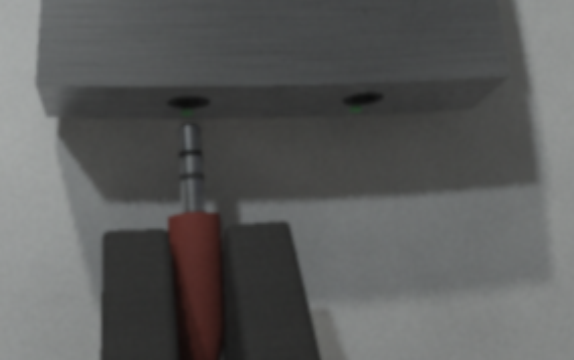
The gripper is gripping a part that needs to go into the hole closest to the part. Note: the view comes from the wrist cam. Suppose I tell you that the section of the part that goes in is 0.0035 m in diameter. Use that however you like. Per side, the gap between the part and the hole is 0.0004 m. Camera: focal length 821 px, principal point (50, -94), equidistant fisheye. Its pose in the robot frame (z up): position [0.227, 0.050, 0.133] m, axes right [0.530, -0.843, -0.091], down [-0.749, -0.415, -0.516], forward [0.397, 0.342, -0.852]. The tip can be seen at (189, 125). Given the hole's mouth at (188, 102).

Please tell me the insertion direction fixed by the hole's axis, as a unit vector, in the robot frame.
[0.87, 0.49, 0.00]

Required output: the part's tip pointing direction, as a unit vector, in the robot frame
[0.85, 0.53, 0.01]

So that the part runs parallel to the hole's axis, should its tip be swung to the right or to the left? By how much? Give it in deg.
3 deg right

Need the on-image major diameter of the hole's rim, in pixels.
28

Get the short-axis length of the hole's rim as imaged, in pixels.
8

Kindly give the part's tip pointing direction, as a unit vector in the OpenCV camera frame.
[0.00, -0.86, 0.51]

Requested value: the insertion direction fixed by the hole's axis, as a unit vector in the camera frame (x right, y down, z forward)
[0.05, -0.86, 0.51]

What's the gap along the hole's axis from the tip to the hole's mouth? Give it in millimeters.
4 mm

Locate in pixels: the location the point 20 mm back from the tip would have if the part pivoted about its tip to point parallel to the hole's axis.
(188, 256)

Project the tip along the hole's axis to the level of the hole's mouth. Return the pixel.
(189, 101)
